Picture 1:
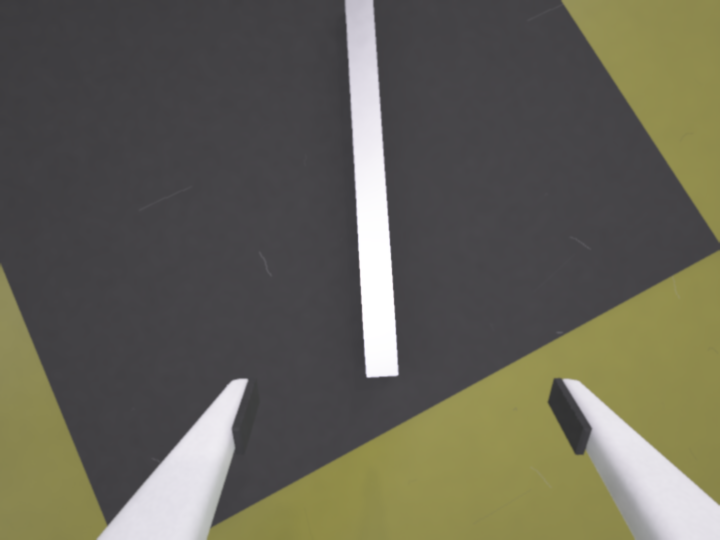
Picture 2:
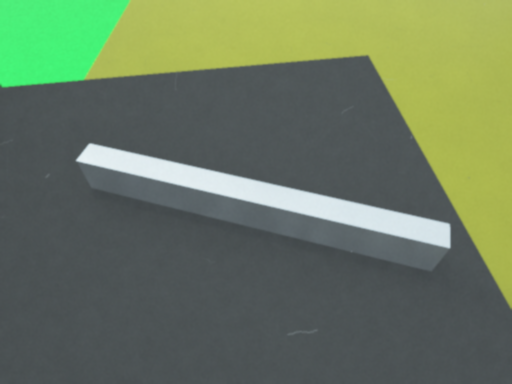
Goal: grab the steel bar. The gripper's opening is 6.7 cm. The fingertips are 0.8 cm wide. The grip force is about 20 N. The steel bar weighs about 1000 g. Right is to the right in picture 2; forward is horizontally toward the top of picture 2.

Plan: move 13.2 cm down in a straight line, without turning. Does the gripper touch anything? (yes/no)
no
